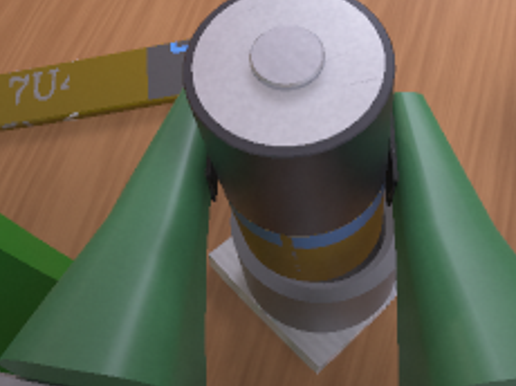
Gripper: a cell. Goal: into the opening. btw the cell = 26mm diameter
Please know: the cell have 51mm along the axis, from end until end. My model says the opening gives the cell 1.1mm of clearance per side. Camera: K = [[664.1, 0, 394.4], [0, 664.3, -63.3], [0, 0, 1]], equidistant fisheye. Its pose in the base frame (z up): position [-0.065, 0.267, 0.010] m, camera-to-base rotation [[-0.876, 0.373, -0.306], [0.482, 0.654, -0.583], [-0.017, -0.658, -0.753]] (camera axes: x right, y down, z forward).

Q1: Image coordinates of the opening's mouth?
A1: (320, 218)

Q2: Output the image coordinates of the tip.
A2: (311, 215)

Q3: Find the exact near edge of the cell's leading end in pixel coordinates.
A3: (312, 282)

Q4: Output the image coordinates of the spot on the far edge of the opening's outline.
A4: (319, 161)

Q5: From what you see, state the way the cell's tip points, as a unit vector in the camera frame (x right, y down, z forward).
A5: [-0.05, 0.72, 0.70]

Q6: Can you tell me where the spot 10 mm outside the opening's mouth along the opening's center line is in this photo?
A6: (320, 198)

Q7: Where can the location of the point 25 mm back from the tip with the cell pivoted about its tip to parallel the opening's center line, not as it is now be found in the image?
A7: (309, 149)

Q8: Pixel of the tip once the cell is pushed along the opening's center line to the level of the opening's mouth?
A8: (312, 249)

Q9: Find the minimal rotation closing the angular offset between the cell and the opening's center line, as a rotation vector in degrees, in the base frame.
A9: [1, -4, 0]

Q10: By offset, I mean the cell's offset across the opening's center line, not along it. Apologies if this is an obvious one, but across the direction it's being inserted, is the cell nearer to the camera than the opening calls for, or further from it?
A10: nearer

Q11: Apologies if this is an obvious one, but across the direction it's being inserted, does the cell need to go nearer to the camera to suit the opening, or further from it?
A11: further

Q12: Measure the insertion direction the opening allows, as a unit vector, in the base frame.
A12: [0.16, 0.05, -0.99]

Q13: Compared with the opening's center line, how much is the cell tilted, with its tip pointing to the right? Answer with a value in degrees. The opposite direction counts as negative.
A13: 3

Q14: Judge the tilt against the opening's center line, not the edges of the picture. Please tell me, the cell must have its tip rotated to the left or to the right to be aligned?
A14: To the left.

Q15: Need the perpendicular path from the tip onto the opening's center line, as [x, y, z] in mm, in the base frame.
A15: [-4.5, -5.6, -1.0]

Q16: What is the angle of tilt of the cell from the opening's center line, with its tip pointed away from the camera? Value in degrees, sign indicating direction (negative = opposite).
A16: 2

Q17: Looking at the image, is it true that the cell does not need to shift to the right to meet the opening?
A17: No

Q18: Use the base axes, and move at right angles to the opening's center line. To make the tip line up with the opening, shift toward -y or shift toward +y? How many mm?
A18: 6 mm -y
